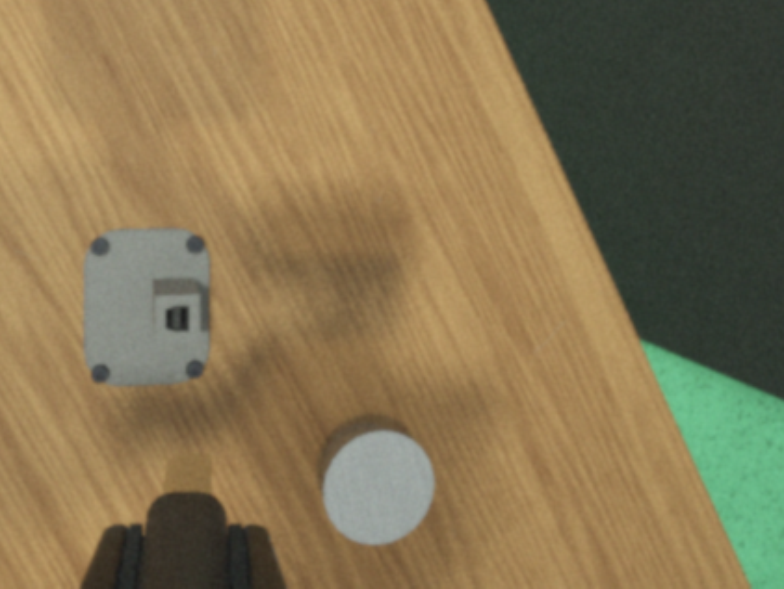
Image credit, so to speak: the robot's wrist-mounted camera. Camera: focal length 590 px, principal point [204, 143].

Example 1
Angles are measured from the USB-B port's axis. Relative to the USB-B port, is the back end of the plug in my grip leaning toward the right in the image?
No

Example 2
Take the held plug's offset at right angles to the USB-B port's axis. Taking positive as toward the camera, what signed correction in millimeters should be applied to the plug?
-3.2 mm

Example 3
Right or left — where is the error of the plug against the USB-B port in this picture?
Left
